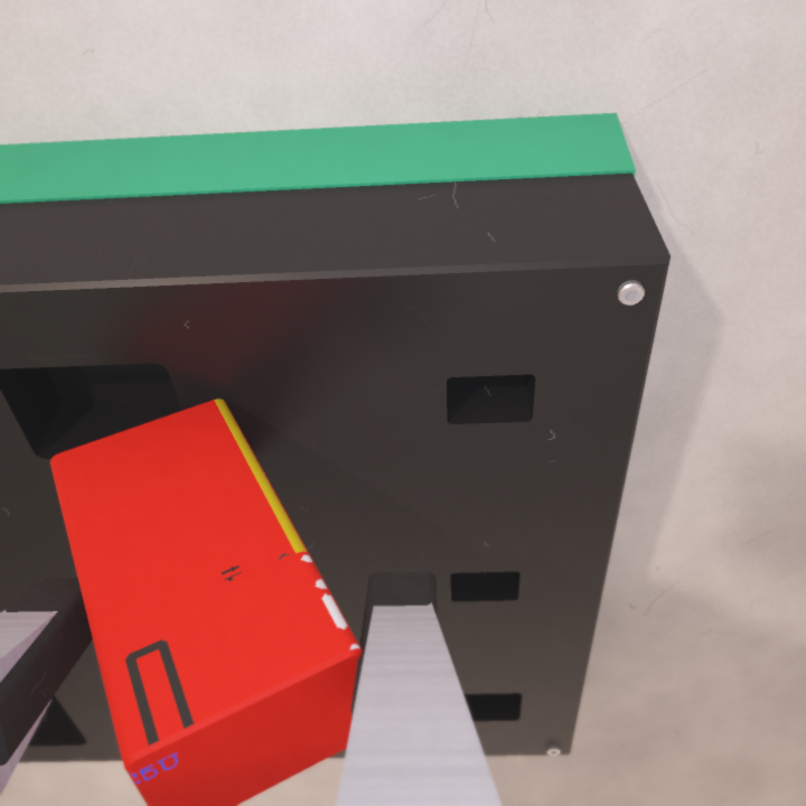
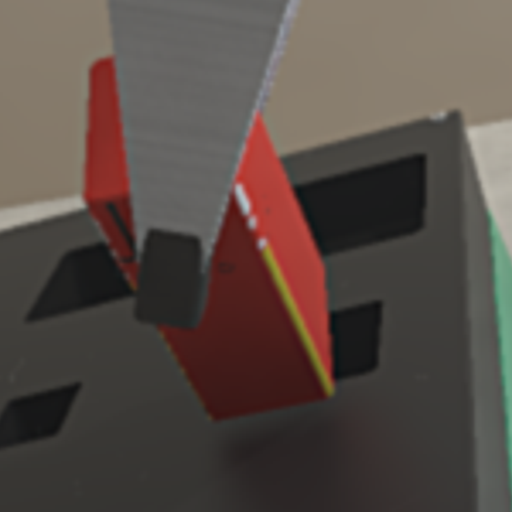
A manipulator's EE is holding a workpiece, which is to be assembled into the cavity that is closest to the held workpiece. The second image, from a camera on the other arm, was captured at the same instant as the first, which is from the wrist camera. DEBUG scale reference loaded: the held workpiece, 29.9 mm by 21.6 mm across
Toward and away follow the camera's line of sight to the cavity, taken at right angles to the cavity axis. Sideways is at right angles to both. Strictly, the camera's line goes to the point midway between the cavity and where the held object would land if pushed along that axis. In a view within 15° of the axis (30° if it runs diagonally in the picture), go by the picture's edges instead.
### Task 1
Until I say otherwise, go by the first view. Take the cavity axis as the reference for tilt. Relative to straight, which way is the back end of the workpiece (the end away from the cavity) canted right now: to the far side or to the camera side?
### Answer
Camera side
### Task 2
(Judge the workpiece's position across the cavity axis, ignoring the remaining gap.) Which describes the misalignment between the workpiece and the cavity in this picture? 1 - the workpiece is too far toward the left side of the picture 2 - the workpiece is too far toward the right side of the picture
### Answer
2
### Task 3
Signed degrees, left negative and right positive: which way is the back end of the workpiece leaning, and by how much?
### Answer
+23°
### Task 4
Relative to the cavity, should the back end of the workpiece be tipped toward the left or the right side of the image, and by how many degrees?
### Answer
Toward the left side, 23 degrees
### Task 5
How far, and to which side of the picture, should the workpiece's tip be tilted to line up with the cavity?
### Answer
23° to the right
